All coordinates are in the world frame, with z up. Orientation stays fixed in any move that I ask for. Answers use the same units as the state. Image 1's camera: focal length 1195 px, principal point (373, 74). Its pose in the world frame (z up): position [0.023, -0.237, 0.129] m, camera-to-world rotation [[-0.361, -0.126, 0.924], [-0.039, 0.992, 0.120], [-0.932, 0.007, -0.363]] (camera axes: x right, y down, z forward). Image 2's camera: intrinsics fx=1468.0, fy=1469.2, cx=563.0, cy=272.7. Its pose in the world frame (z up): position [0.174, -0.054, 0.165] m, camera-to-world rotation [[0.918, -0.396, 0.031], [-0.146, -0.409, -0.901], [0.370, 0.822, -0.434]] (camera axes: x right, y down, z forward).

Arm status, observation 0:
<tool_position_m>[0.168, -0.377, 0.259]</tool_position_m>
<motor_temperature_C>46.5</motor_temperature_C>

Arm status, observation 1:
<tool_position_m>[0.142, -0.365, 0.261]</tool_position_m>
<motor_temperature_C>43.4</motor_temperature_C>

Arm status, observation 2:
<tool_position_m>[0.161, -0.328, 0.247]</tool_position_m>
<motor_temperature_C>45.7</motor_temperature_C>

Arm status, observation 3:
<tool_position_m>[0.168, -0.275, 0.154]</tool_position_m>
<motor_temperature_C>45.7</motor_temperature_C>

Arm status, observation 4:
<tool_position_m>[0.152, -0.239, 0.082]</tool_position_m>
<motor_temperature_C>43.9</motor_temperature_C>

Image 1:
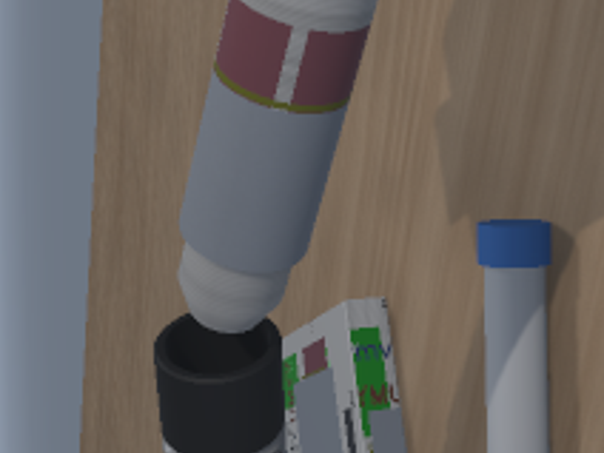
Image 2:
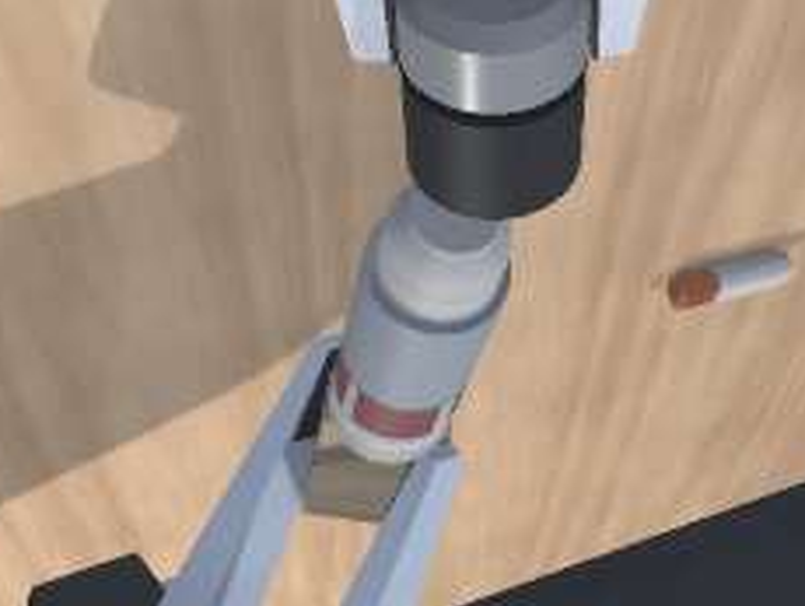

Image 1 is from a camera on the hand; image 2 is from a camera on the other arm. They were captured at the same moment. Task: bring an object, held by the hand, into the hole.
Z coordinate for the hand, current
0.082 m
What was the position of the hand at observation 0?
[0.168, -0.377, 0.259]
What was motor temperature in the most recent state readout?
43.9 C
